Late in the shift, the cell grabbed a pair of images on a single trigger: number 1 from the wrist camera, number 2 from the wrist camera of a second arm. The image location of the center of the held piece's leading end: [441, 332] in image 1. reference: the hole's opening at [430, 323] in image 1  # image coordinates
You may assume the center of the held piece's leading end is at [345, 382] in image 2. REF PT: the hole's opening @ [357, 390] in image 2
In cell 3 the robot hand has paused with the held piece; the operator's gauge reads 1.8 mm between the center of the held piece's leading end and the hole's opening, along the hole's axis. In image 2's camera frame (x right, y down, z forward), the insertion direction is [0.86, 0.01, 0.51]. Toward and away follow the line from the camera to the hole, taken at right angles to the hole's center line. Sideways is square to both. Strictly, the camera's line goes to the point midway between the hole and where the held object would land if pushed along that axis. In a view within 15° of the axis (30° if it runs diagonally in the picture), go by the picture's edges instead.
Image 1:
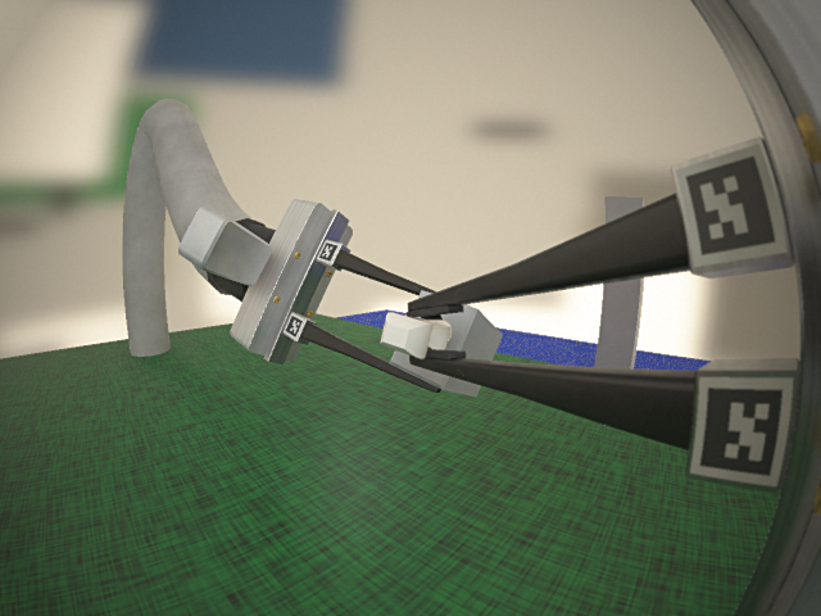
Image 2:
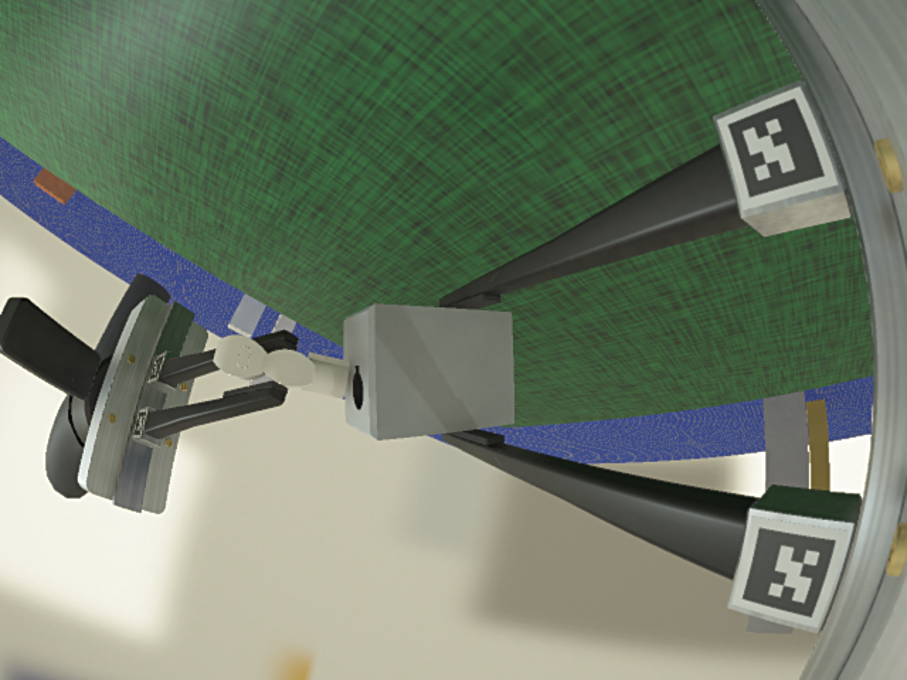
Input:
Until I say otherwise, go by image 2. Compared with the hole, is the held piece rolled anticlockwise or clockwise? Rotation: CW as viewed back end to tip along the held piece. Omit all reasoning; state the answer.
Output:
Anticlockwise

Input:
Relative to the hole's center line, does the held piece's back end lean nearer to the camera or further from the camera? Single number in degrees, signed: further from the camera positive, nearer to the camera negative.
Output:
8

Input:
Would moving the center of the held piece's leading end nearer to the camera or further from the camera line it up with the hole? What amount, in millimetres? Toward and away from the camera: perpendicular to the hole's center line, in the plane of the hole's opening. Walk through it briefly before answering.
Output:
Image 2: tip at [345, 382], hole at [357, 390]
Image 1: tip at [441, 332], hole at [430, 323]
Let g be the gap along the axis, d the offset away from image 2's camera, and s the offset downward in image 2
s ≈ -2.6 mm
In image 2 it looks 3.9 mm out along the axis: 0.96 g + 0.28 d = 3.9
In image 1 it looks -6.1 mm out along the axis: 0.49 g - 0.85 d + 0.19 s = -6.1
Solving: g = 1.8 mm, d = 7.7 mm
Answer: 7.7 mm nearer

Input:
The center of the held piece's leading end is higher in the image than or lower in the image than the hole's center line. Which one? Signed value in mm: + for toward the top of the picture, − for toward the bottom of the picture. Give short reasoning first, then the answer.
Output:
Tip at [345, 382], hole at [357, 390]
Gap along the axis ≈ 1.8 mm
Pushed straight in, it lands at [350, 382]
Its miss has a component of 8.2 px toward the top of the picture
Scale that way ≈ 3.18 px/mm
Offset = 8.2 / 3.18 = 2.6 mm
Answer: 2.6

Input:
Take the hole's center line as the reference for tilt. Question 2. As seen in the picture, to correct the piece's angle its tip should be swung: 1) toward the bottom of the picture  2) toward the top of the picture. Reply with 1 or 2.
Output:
2

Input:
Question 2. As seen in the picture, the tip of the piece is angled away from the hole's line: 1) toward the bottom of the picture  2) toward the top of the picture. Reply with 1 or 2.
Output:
1
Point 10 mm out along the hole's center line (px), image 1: [420, 317]
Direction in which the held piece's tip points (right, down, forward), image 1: [0.42, 0.04, 0.90]
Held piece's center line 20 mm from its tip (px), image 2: [285, 369]
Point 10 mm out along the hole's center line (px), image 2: [325, 391]
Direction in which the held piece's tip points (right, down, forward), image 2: [0.91, 0.23, 0.35]
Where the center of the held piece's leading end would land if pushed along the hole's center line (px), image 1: [442, 333]

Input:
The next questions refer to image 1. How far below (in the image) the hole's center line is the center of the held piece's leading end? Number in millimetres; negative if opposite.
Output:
0.9

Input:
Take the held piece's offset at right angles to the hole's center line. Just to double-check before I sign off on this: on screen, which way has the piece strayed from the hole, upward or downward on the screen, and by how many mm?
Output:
Downward, 0.9 mm
